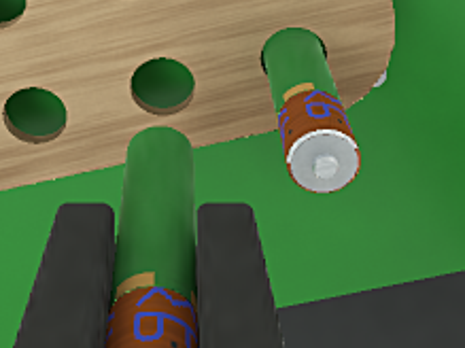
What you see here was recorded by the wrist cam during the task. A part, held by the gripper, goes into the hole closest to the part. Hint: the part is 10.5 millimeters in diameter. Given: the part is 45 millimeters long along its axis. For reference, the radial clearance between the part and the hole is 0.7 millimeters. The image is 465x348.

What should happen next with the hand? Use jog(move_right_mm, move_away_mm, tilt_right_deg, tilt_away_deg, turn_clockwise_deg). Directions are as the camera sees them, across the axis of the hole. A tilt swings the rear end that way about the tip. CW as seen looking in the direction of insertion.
jog(0.0, 0.0, 0, 0, 0)

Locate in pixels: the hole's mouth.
[162, 87]

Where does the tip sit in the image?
[160, 153]

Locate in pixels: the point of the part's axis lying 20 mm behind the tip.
[156, 244]

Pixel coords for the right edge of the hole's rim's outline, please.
[195, 88]

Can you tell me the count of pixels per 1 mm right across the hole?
5.5

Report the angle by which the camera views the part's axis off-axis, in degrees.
34.8

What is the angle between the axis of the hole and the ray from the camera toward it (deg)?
30.3

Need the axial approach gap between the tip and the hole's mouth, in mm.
20.1

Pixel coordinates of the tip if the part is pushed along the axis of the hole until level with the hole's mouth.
[162, 87]

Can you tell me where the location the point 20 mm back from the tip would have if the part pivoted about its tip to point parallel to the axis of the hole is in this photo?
[156, 244]

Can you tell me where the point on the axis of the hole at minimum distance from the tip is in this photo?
[159, 153]
